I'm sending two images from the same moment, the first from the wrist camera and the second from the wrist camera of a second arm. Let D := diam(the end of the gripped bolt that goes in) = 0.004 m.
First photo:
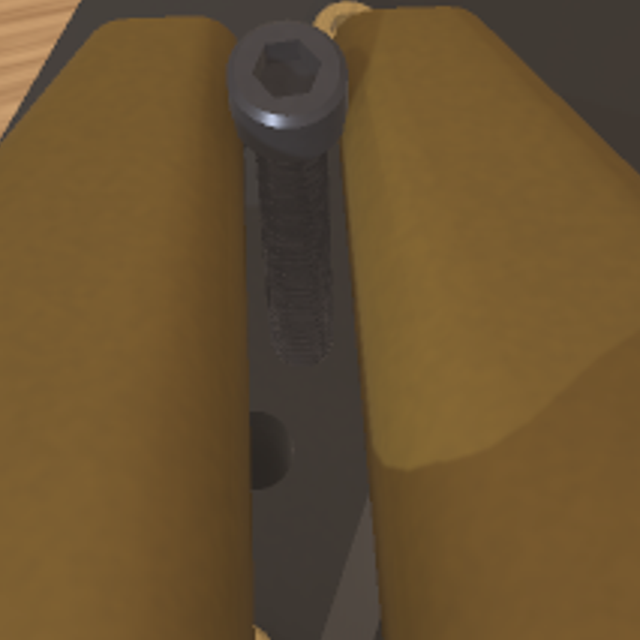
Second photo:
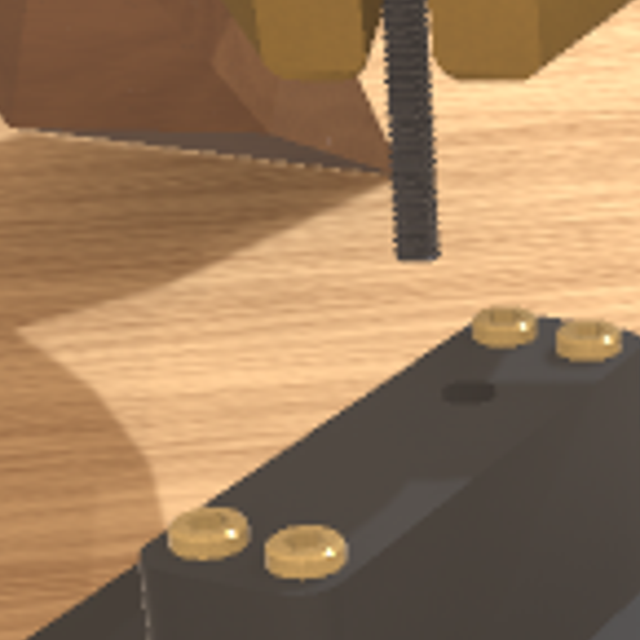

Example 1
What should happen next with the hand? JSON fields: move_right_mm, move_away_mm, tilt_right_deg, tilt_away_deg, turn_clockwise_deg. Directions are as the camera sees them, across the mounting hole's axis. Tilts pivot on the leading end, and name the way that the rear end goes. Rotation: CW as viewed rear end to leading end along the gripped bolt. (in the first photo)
{"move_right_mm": -3.5, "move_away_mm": -0.6, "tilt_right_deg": 0, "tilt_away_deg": 5, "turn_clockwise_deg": 0}
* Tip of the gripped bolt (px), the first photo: (301, 337)
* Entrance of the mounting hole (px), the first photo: (254, 449)
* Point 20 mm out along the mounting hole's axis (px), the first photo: (239, 284)
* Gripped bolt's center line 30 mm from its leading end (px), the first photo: (287, 72)
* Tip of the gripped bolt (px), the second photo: (417, 257)
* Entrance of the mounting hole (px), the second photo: (468, 392)
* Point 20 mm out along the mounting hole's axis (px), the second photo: (456, 170)
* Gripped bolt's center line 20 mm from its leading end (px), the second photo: (405, 19)
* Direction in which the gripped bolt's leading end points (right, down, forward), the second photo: [-0.02, 0.93, 0.36]
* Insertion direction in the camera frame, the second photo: [-0.02, 0.90, 0.43]
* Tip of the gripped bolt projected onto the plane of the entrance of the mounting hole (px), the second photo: (426, 395)
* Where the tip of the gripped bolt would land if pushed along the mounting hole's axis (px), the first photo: (307, 437)
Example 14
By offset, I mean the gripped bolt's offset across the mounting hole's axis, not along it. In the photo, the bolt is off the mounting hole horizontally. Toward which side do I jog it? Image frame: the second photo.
The right side
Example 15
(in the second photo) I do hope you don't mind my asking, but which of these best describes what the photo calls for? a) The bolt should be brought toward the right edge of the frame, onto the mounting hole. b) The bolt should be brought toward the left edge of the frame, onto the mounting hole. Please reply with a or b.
a
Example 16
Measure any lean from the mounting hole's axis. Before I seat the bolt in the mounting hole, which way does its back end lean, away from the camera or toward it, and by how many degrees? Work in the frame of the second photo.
Away from the camera, by 4.8 degrees.
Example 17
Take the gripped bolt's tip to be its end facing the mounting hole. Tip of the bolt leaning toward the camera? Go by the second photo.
Yes
